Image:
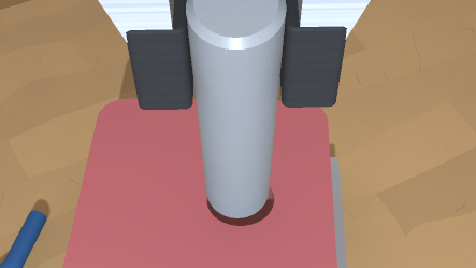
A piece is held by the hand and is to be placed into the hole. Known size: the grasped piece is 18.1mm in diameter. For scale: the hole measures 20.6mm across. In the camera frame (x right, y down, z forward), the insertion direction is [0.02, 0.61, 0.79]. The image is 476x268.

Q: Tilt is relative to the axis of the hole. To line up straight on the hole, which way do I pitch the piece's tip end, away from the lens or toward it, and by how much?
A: Toward the lens, 17°
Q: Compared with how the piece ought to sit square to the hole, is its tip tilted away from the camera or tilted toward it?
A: Away from the camera
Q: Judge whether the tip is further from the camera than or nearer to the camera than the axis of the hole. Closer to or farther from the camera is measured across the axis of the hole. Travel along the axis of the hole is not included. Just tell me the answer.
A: nearer
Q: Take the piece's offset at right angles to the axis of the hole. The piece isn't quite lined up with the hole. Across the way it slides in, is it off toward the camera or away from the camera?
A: toward
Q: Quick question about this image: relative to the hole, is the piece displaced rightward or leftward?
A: It's displaced leftward.
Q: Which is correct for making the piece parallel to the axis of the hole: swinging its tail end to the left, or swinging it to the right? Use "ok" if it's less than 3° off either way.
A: ok
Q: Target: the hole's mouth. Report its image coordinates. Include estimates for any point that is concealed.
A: (240, 199)
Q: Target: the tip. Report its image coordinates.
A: (237, 191)
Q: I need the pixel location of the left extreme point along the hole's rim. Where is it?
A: (206, 199)
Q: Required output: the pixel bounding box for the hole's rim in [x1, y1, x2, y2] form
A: [206, 173, 274, 225]
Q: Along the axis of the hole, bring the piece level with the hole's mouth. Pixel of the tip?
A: (237, 210)
